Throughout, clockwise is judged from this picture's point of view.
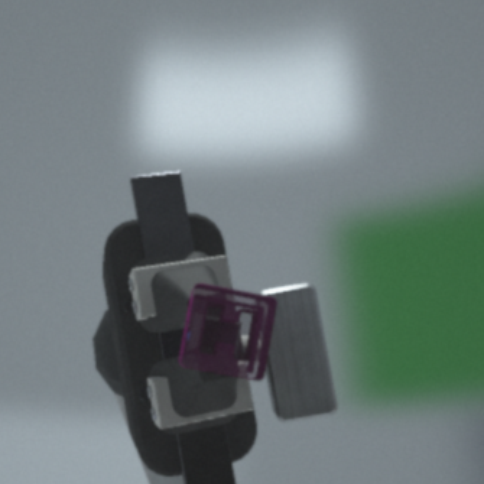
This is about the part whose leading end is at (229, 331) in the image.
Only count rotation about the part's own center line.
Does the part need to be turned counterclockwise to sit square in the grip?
Yes
